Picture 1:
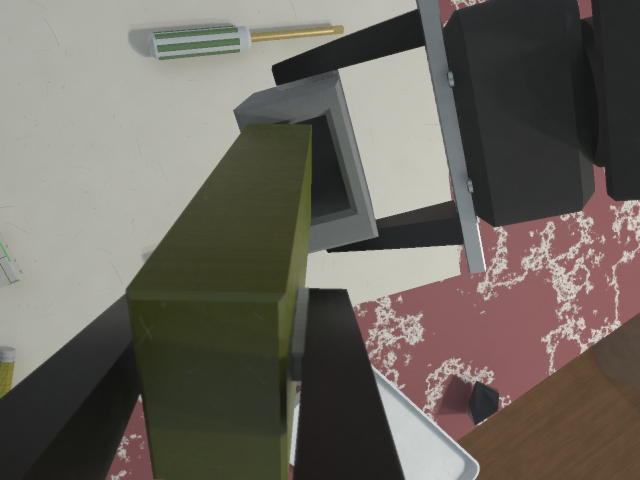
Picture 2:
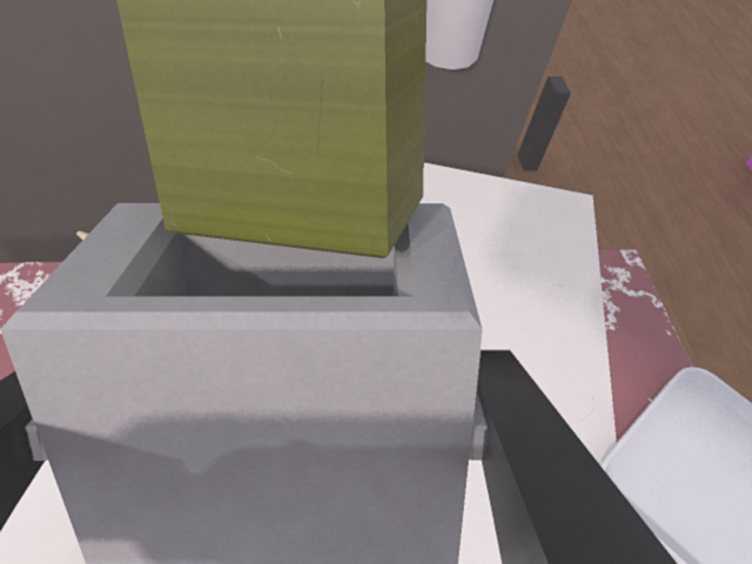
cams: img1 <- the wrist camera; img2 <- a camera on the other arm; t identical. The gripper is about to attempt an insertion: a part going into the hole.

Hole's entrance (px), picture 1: (308,172)
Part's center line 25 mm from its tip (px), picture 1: (272,198)
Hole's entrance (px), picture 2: (275,249)
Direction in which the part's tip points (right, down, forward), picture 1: [0.02, -0.40, 0.92]
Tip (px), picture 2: (300,218)
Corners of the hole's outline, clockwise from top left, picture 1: (262,132), (325,115), (351,210), (292,225)
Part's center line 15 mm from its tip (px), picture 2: (291,110)
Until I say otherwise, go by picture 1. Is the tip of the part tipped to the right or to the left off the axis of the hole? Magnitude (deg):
Left, 1°
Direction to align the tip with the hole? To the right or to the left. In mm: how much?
Right, 8.3 mm
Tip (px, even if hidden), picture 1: (280,172)
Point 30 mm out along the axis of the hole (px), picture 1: (302,202)
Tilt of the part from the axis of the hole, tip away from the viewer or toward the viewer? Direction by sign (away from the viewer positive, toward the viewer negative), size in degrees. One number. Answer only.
-1
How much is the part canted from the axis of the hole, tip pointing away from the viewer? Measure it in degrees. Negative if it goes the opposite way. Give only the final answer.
-1
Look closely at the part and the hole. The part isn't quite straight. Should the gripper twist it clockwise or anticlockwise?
anticlockwise
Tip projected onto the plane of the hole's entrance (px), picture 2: (301,223)
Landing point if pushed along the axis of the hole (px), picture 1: (280,172)
